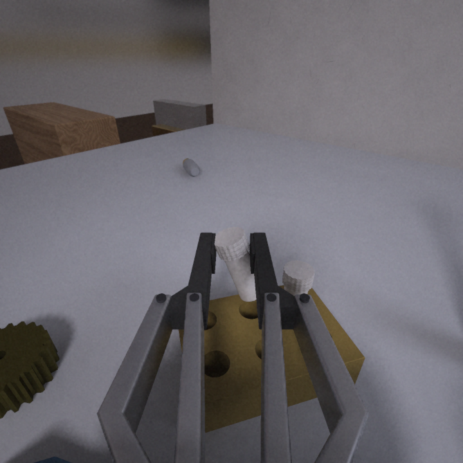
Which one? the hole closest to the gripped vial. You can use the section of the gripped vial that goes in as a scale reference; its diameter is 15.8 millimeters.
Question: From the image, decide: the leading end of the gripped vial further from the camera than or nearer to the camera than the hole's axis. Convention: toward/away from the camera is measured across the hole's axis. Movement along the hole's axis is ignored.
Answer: Further
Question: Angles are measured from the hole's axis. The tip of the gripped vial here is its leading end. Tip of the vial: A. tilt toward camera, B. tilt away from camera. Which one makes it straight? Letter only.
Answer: A
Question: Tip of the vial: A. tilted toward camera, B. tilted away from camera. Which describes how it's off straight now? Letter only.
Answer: B
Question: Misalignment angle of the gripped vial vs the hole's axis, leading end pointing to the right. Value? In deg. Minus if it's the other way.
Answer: 18
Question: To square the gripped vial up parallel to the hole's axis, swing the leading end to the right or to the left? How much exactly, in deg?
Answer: Left, 18 degrees
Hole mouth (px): [251, 309]
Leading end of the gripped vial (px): [251, 293]
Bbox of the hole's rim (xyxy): [238, 300, 263, 319]
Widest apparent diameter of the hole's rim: 24 px
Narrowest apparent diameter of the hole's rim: 18 px
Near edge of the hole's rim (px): [250, 319]
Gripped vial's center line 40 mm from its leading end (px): [232, 247]
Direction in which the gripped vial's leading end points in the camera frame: [0.31, 0.81, 0.50]
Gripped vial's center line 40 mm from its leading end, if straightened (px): [253, 244]
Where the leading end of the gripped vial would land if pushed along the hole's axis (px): [251, 302]
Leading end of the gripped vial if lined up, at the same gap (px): [251, 300]
